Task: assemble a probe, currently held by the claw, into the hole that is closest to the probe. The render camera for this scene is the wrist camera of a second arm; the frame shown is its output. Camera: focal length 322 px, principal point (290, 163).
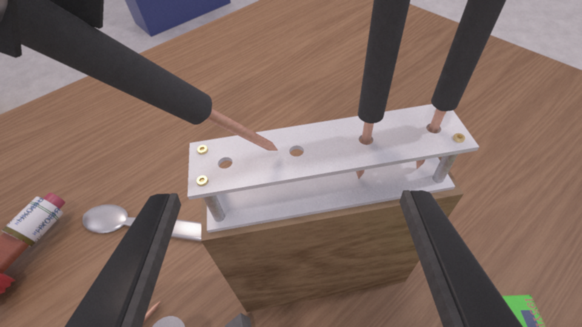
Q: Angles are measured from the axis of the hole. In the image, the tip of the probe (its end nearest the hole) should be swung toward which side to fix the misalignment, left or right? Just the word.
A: left
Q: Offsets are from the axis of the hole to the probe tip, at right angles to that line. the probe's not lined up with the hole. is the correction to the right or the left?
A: to the right
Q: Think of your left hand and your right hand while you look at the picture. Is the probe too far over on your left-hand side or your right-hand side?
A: It's too far over on the left-hand side.
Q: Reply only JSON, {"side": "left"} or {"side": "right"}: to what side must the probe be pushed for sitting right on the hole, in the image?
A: {"side": "right"}
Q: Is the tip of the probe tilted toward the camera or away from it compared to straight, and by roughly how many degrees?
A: Away from the camera, 18°
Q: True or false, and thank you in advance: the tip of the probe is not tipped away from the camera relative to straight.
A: False
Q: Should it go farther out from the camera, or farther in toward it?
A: Farther out from the camera, 0.8 mm.
